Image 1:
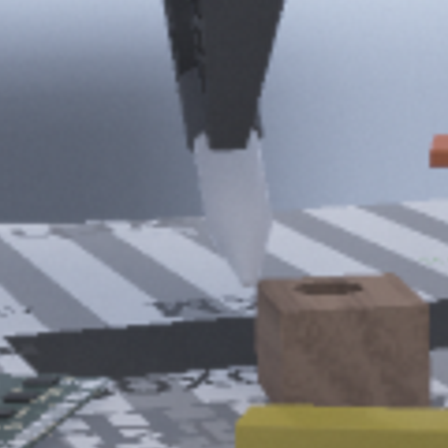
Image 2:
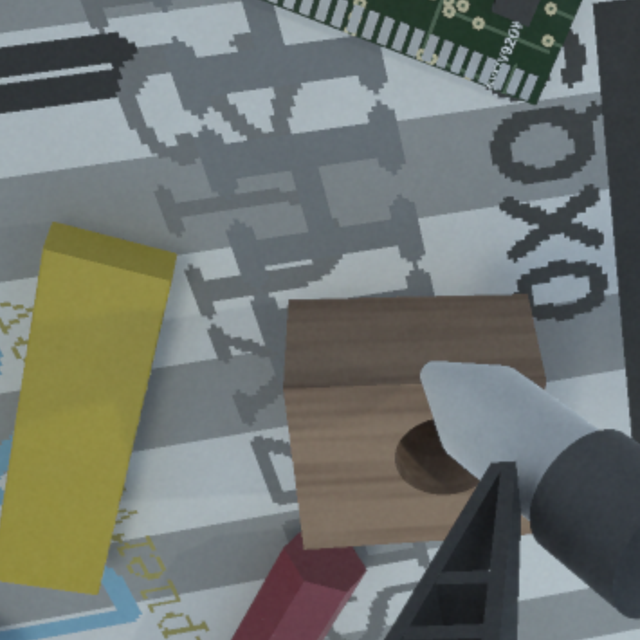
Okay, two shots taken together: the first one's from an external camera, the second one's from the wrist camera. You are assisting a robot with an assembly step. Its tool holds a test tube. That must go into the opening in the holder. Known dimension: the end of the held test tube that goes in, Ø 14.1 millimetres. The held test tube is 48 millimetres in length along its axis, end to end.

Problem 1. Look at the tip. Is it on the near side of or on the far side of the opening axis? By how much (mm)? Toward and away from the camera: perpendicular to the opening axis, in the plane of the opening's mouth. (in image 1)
near side, 4.6 mm

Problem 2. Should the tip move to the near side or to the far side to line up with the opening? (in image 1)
far side

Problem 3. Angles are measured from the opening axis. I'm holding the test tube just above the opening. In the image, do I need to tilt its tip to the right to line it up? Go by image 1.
No

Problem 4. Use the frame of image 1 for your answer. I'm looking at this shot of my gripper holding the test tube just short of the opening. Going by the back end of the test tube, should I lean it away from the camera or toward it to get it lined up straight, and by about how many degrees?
Toward the camera, 29°
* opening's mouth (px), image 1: (328, 288)
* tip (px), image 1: (250, 283)
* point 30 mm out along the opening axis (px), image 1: (325, 148)
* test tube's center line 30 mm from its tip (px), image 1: (227, 153)
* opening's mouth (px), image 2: (446, 457)
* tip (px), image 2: (431, 372)
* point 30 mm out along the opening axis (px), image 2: (462, 607)
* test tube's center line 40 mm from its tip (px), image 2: (622, 519)
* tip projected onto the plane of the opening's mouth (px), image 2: (430, 363)
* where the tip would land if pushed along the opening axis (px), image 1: (250, 294)
